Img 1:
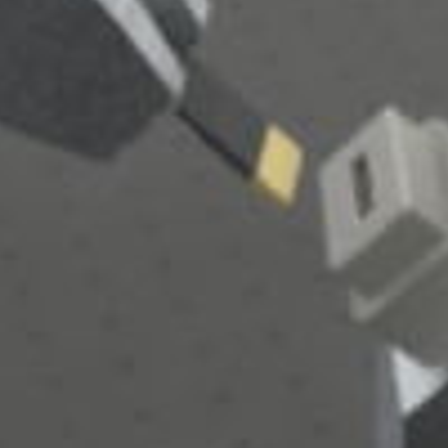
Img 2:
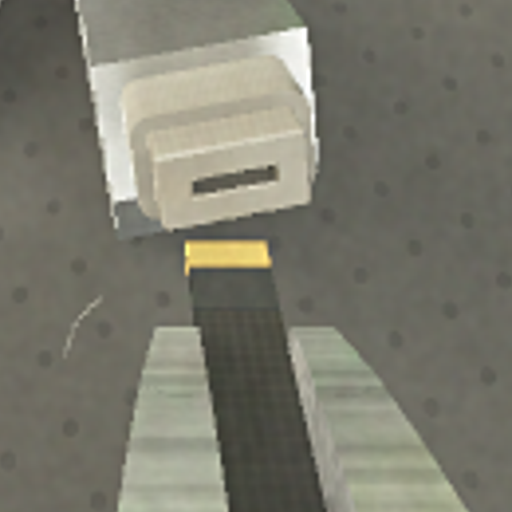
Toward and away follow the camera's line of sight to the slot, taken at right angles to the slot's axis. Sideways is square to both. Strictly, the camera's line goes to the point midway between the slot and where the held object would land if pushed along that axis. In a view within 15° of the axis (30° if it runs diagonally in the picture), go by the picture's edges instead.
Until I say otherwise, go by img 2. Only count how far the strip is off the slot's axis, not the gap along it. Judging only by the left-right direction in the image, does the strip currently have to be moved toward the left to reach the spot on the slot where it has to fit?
No
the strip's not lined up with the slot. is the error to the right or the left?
to the left
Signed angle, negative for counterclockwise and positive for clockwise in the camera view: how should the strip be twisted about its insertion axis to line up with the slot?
-8°
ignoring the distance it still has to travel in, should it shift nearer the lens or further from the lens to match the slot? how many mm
nearer the lens, 4 mm
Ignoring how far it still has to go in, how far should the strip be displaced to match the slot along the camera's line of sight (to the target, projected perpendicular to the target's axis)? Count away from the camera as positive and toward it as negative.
-4 mm
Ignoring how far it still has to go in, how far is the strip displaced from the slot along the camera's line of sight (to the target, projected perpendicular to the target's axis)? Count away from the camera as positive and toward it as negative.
+4 mm
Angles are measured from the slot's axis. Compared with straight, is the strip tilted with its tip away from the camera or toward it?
It's tilted with its tip away from the camera.
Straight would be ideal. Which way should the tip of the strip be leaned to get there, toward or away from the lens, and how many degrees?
Toward the lens, 3°
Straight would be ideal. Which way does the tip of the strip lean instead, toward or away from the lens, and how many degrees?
Away from the lens, 3°
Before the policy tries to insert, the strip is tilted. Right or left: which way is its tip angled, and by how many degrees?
Right, 6 degrees
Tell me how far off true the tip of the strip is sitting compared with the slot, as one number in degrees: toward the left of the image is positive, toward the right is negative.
-6°
